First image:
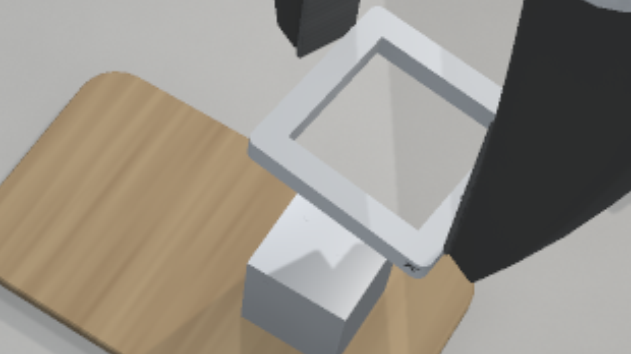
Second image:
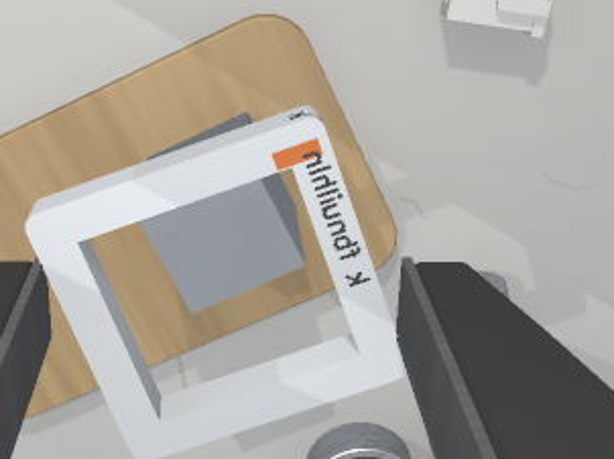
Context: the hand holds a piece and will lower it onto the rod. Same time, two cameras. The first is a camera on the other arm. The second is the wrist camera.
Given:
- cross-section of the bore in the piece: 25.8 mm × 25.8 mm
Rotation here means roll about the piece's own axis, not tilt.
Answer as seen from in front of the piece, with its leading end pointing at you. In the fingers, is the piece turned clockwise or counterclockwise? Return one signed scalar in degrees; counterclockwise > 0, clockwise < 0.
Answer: -20.2

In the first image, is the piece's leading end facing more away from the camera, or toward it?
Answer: Away
